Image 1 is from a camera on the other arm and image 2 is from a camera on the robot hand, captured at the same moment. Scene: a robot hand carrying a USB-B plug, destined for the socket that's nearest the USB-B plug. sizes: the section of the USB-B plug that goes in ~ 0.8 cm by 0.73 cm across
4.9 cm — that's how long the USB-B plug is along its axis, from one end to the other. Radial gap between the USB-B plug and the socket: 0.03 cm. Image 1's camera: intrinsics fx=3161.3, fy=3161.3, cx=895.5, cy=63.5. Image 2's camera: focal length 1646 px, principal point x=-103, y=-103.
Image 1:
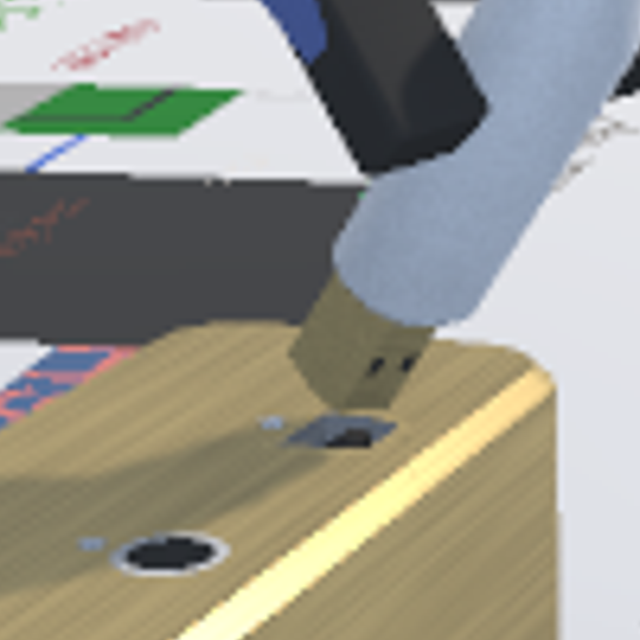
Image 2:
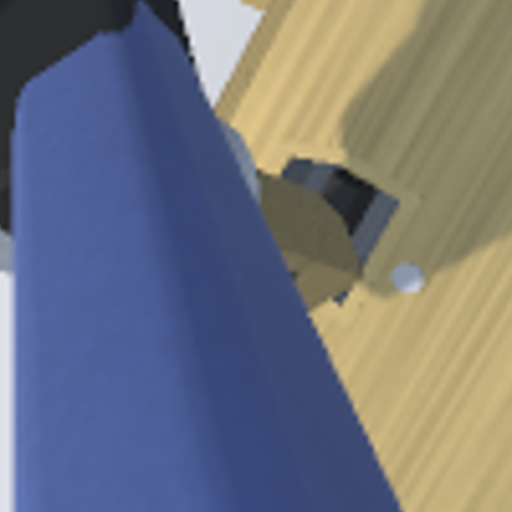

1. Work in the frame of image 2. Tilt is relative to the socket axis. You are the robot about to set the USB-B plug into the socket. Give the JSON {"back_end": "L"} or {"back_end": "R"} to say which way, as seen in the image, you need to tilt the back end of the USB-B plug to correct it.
{"back_end": "R"}
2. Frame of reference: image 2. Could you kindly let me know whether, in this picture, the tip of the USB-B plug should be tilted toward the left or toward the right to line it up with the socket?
The tip should be tilted toward the left.
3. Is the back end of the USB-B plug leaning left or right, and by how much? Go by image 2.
Left, 26°
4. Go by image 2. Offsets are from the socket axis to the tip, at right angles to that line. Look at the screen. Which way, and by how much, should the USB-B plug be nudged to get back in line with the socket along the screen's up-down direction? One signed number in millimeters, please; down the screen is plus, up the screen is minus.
-1.8 mm
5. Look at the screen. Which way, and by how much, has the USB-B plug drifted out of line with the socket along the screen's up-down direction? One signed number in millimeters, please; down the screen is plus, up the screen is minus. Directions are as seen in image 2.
+1.8 mm
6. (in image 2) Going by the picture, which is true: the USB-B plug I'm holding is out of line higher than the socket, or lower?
lower
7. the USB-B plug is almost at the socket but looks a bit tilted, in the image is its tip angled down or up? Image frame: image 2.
its tip is angled down.
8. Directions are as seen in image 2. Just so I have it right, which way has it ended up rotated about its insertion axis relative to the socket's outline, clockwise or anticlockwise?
Clockwise
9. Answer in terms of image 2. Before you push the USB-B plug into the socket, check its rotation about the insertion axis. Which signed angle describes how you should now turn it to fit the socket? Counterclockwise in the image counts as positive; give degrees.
+28°
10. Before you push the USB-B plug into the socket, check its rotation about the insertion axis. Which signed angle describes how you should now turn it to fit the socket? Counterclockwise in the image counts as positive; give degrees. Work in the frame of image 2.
+28°
